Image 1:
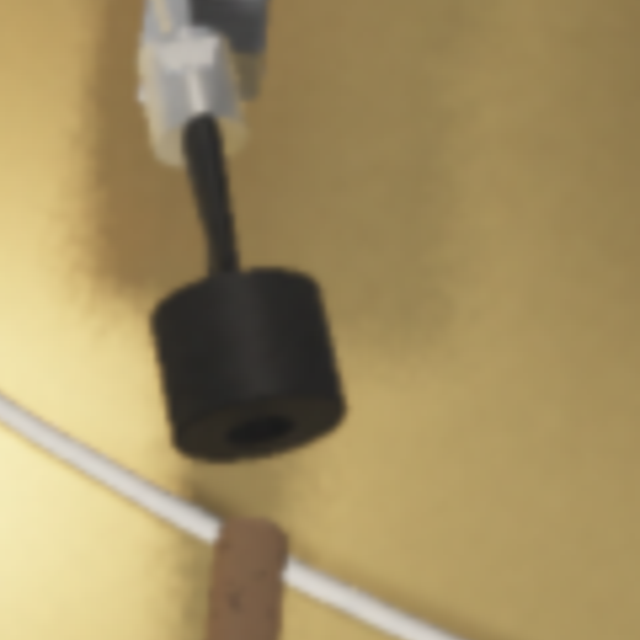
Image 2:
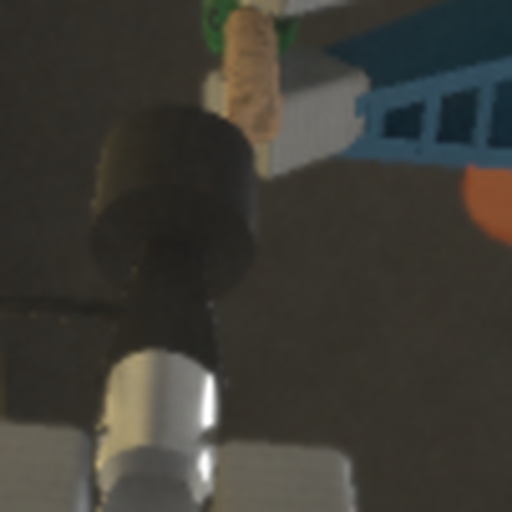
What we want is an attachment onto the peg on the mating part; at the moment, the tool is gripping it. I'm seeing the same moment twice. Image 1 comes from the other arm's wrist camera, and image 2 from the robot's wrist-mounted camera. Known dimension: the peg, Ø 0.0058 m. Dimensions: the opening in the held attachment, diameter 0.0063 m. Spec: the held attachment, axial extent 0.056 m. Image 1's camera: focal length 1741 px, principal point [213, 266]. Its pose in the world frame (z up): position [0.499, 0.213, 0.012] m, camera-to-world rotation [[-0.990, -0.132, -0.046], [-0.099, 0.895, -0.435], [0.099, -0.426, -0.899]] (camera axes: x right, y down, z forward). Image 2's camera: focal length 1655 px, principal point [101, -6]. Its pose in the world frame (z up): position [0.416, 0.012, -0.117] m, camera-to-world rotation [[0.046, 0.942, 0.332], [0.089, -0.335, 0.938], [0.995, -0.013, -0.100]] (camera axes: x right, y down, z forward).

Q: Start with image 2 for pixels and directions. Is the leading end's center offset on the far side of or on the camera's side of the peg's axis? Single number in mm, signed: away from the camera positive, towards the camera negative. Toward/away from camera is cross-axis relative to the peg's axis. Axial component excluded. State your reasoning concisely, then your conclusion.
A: Image 2: leading end at [178, 163], peg at [254, 123]
Image 1: leading end at [260, 431], peg at [253, 524]
Let g be the gap along the axis, d the offset away from image 2's camera, and s the offset to the right in image 2
s ≈ -7.6 mm
In image 2 it looks 3.5 mm out along the axis: 0.41 g + 0.91 d + 0.05 s = 3.5
In image 1 it looks 7.8 mm out along the axis: 0.96 g + 0.02 d + 0.28 s = 7.8
Solving: g = 10.3 mm, d = -0.4 mm
So: -0.4
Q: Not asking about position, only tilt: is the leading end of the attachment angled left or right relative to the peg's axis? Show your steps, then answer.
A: Leading end at [178, 163]
30 mm back along its center line: [159, 401]
If it were straight, that would be at [169, 322]
The difference has a component of 11.3 px left
At about 12.06 px/mm, that's 11.3 / 12.06 = 0.9 mm
Its back end leans asin(0.9 / 30) = 2° that way, so its leading end points right
So: Right
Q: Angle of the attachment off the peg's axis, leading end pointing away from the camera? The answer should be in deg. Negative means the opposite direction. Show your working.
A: If it were straight, the attachment would be seen about 25° from end-on
It's seen about 41° from end-on
Its back end leans 41 - 25 = 16° away from the camera, so its leading end points towards the camera
So: -16
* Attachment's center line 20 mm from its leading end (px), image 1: [218, 223]
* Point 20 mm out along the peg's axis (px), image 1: [275, 291]
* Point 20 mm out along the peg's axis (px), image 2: [258, 212]
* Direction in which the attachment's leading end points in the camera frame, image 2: [0.09, -0.58, 0.81]
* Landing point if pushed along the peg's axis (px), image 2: [181, 120]
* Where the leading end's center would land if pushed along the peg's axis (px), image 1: [249, 550]
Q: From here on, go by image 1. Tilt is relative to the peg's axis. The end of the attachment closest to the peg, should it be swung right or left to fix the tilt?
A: It should be swung left.
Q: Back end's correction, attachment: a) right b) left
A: a
